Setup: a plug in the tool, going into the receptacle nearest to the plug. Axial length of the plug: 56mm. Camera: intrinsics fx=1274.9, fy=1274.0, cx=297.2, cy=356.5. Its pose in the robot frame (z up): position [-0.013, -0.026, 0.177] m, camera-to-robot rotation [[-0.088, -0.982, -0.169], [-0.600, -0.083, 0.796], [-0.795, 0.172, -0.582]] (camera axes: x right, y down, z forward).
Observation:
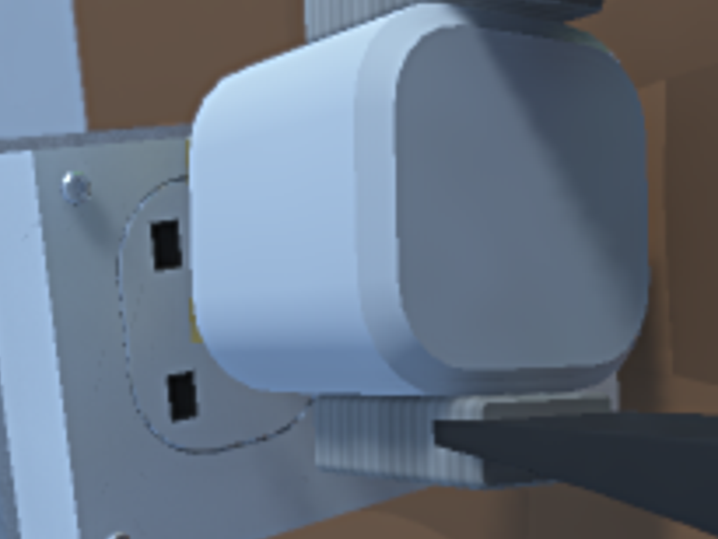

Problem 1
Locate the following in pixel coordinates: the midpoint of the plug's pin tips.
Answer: (256, 243)
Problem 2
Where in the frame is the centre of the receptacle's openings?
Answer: (229, 311)
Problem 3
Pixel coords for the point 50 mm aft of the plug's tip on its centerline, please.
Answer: (491, 207)
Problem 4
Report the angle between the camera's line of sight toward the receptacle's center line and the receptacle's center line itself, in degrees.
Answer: 34 deg
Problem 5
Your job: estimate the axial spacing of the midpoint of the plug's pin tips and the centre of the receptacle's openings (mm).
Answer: 4.6 mm
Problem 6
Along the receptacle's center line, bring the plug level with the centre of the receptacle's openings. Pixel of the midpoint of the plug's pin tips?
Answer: (238, 243)
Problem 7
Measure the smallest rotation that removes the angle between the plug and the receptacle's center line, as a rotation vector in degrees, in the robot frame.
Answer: [2, 0, -6]
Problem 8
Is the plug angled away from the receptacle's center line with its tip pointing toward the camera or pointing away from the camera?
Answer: away
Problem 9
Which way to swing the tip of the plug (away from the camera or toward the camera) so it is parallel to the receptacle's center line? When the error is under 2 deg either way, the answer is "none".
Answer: toward
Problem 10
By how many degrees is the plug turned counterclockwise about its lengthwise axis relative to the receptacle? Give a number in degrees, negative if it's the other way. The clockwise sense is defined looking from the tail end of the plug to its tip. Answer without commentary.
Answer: -9
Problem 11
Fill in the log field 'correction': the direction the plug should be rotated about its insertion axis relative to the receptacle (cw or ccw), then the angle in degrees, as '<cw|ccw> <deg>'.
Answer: ccw 9
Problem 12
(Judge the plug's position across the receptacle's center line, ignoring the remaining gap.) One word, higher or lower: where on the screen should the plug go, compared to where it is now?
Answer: lower
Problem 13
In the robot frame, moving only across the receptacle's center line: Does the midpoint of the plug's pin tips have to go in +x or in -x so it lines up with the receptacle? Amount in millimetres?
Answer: -x, 9.8 mm
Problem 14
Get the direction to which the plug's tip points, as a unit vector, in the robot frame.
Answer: [-0.10, 0.99, -0.04]
